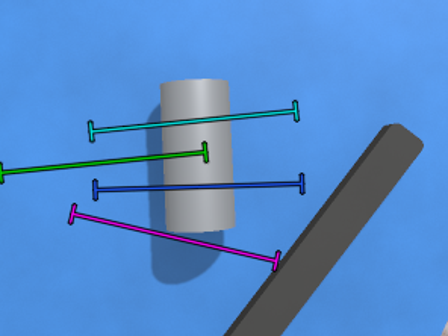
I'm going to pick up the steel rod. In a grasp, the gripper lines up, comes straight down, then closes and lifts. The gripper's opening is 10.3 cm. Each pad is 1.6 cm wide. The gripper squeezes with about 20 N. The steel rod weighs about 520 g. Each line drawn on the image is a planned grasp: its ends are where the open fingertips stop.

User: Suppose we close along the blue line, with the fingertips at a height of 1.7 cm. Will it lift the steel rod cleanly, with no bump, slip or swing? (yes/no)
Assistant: yes
